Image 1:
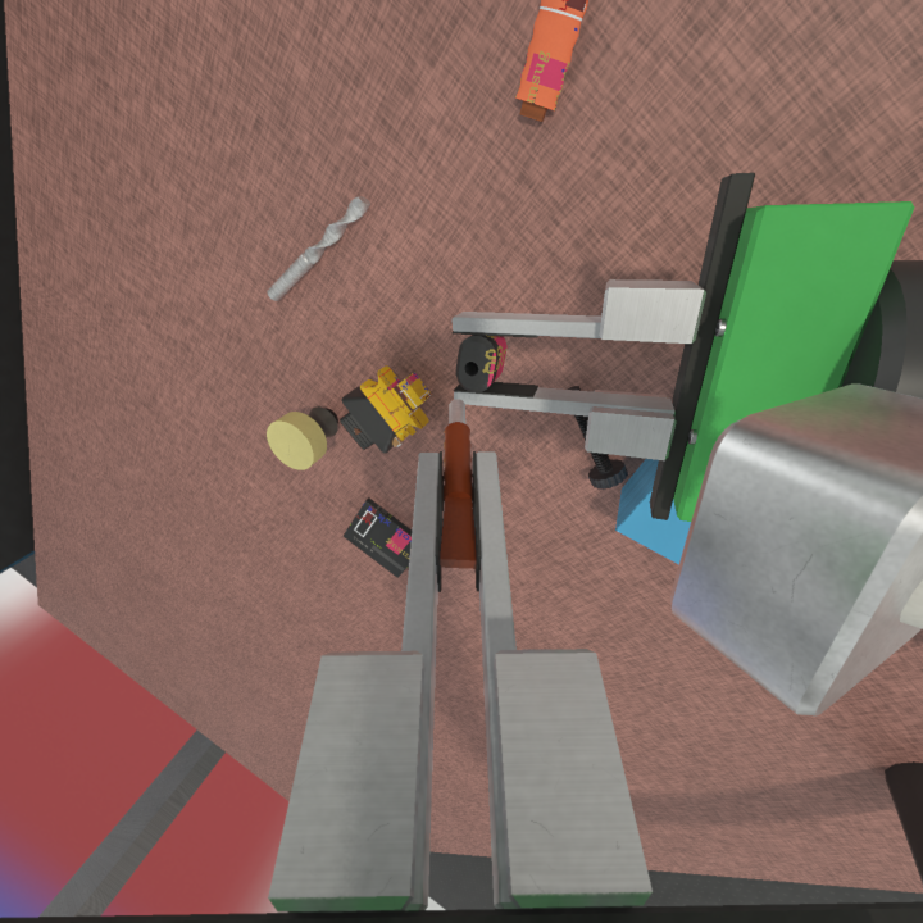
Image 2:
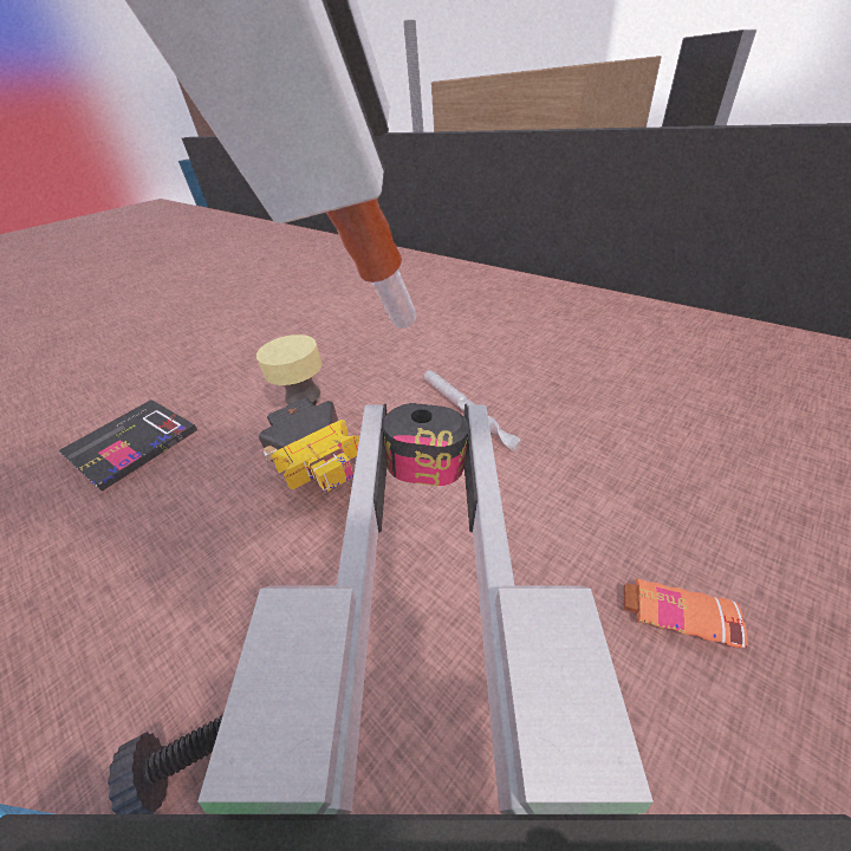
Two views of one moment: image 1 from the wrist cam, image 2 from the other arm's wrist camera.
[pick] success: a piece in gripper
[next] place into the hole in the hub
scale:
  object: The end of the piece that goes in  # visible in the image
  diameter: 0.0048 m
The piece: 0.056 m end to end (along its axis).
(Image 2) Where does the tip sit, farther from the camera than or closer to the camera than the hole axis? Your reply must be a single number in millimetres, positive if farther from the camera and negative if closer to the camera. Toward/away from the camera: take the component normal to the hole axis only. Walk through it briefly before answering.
Image 2: tip at (404, 318), hole at (421, 416)
Image 1: tip at (457, 405), hole at (471, 368)
Let g be the gap along the axis, d the offset away from image 2's camera, and s the offset to the right in image 2
s ≈ -3.3 mm
In image 2 it looks 18.0 mm out along the axis: 0.76 g + 0.65 d + 0.01 s = 18.0
In image 1 it looks 5.8 mm across the axis (down is positive): -0.62 d - 0.78 s = 5.8
Solving: g = 28.2 mm, d = -5.2 mm
=> -5.2
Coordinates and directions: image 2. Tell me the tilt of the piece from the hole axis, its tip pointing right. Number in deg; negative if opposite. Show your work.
Tip at (404, 318)
20 mm back along its center line: (361, 224)
If it were straight, that would be at (401, 196)
The difference has a component of 38.7 px left
At about 6.85 px/mm, that's 38.7 / 6.85 = 5.6 mm
Its rear end leans asin(5.6 / 20) = 16° that way, so its tip points right
=> 16
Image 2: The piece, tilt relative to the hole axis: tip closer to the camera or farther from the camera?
farther
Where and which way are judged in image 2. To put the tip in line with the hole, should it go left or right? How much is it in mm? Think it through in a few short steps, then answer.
Tip at (404, 318), hole at (421, 416)
Gap along the axis ≈ 28.3 mm
Pushed straight in, it lands at (408, 430)
Its miss has a component of 13.9 px left
Scale that way ≈ 4.22 px/mm
Offset = 13.9 / 4.22 = 3.3 mm
=> 3.3 mm right
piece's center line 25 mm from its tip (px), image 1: (457, 462)
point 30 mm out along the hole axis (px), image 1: (438, 395)
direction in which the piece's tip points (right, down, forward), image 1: [-0.01, -0.69, 0.73]
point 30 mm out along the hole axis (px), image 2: (422, 297)
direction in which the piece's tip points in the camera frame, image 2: [0.27, 0.44, 0.86]
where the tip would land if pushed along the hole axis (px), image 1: (485, 378)
